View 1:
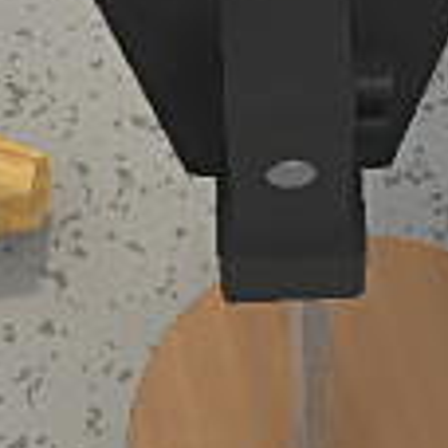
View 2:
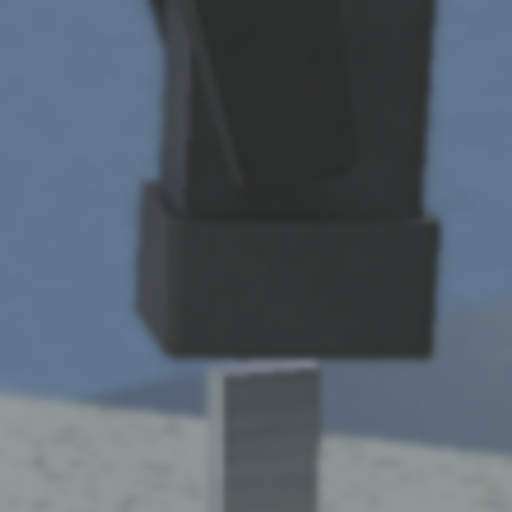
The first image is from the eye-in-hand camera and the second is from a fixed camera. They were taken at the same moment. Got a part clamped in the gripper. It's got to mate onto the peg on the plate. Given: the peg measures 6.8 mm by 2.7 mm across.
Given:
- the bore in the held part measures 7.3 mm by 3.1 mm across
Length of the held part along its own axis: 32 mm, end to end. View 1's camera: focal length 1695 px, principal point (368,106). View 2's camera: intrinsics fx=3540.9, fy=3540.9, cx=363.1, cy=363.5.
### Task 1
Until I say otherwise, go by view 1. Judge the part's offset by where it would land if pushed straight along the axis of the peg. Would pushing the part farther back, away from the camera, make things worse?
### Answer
No
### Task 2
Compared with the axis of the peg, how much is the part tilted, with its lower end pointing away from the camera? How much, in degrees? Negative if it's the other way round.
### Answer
3
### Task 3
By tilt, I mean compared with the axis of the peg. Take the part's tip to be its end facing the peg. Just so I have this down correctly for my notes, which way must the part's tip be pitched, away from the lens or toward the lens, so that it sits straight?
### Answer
Toward
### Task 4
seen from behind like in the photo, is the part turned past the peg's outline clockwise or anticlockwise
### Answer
clockwise
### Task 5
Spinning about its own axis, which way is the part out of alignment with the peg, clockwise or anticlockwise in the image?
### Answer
It's out clockwise.
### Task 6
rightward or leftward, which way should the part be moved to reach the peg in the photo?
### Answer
rightward
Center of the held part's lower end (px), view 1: (289,218)
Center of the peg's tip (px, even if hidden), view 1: (304,222)
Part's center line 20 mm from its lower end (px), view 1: (287,108)
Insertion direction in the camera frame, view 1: [-0.02, 0.56, 0.83]
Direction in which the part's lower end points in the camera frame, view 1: [-0.03, 0.52, 0.85]
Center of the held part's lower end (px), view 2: (281,337)
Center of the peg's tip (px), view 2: (264,366)
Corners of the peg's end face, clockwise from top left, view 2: (208,365), (304,356), (321,366), (223,375)
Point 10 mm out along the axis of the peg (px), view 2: (266,215)
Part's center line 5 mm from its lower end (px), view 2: (285,261)
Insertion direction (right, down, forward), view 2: [-0.02, 0.97, 0.25]
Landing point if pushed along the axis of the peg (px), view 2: (280,371)
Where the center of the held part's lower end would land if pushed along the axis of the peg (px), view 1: (290,230)
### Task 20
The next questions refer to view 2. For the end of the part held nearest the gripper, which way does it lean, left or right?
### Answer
right
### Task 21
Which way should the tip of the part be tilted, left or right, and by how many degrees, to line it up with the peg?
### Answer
Right, 2 degrees
